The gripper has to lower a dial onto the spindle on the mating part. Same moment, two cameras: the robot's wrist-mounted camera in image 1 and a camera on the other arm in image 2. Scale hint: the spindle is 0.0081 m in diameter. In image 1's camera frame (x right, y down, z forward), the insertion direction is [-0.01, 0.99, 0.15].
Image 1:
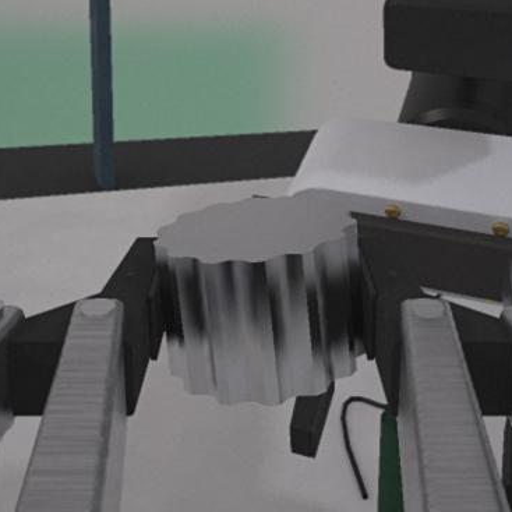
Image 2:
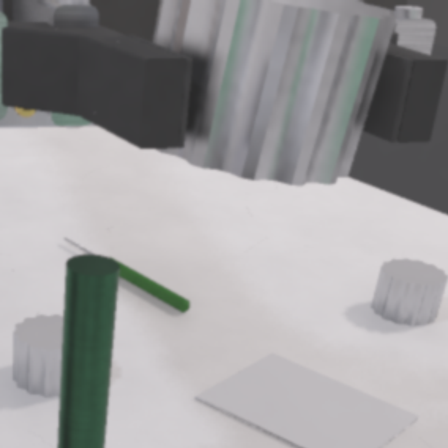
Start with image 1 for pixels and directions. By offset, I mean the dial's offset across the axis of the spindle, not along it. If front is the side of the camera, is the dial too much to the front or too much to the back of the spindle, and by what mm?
Too much to the front, 7.0 mm.
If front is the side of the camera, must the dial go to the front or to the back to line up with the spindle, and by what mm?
To the back, 7.0 mm.
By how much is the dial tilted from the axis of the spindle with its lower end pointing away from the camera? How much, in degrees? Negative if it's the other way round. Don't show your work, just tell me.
+1
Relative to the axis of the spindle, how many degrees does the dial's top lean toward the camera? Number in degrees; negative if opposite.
+1
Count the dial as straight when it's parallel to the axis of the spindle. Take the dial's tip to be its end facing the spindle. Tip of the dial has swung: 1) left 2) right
2
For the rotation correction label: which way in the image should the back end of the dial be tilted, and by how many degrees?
Right, 6°
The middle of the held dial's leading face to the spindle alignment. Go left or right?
right
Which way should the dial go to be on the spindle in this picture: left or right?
right
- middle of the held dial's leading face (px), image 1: (267,350)
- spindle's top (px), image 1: (403,419)
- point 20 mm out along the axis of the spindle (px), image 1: (408,311)
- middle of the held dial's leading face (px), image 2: (241,149)
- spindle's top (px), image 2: (92,264)
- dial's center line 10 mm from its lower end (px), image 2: (258,80)
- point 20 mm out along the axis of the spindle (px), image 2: (101,127)
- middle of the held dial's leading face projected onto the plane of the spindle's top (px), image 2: (227,244)
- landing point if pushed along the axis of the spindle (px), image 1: (266,433)
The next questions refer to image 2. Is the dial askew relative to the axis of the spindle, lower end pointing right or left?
left
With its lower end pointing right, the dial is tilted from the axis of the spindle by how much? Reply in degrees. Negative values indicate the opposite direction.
-6
